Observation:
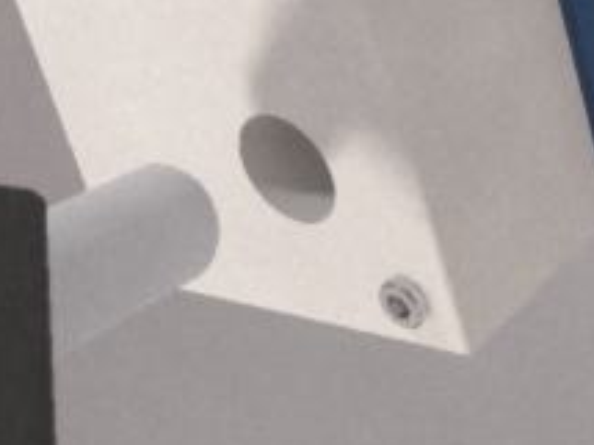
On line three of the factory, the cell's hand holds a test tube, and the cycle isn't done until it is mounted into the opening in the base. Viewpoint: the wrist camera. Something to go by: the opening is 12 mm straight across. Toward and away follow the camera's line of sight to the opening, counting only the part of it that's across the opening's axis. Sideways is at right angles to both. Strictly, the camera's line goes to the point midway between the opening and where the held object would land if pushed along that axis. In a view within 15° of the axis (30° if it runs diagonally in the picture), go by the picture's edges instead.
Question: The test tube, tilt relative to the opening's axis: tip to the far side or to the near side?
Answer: Far side
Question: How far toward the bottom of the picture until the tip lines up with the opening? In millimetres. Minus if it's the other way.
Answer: 2.7
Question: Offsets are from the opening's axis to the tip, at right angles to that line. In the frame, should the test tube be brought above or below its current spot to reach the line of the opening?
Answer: Below
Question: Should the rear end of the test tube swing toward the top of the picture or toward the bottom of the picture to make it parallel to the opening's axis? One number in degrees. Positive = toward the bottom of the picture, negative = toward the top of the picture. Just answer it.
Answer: 7
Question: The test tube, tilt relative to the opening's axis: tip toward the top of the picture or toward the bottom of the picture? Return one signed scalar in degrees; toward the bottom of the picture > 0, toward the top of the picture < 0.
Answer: 7
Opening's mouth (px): (286, 169)
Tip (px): (173, 220)
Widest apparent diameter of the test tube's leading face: 111 px
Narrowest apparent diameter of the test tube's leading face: 85 px
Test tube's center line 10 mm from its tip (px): (104, 254)
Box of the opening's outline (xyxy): [238, 114, 335, 223]
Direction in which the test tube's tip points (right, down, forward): [0.52, -0.21, 0.83]
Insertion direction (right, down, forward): [0.63, -0.46, 0.63]
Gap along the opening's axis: 14.2 mm
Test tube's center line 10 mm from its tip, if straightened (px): (94, 281)
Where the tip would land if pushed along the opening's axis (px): (275, 141)
